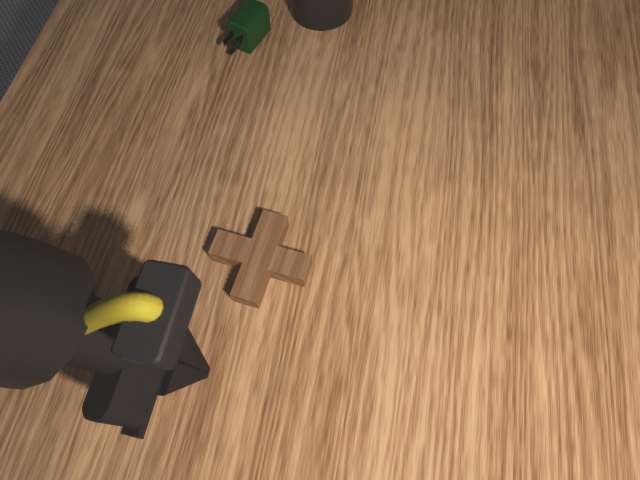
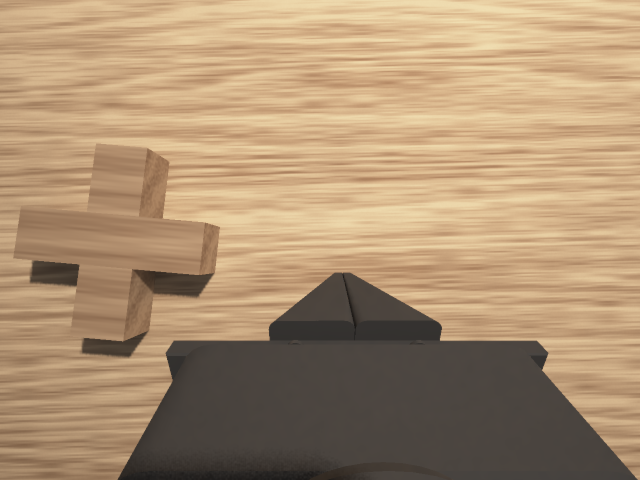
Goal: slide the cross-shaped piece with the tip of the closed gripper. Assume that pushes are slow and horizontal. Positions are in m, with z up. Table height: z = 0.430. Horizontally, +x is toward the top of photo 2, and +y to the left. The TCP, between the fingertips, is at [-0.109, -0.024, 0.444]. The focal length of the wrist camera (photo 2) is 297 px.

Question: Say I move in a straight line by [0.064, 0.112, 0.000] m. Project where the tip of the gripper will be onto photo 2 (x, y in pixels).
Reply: [108, 144]

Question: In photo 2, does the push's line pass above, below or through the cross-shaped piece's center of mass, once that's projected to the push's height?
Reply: Above it

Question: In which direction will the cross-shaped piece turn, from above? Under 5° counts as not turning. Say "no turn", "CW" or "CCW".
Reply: CCW
